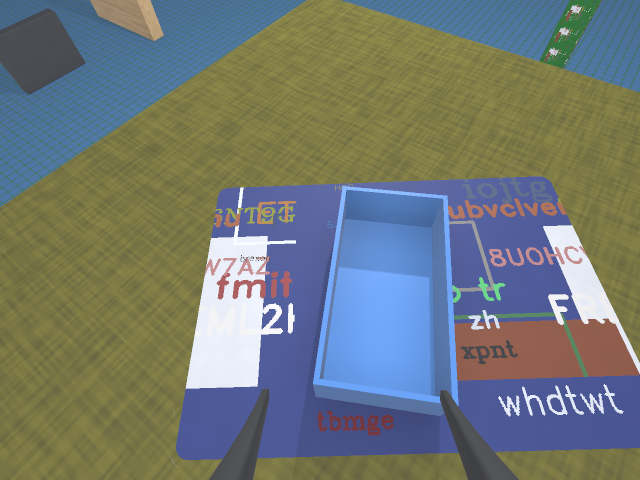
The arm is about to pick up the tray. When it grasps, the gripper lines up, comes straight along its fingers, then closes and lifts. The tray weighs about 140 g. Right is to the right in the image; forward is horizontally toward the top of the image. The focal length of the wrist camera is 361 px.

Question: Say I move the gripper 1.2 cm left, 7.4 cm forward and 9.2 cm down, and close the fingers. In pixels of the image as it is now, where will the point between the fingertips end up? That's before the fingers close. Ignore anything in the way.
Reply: [328, 316]

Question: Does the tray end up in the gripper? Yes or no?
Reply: Yes
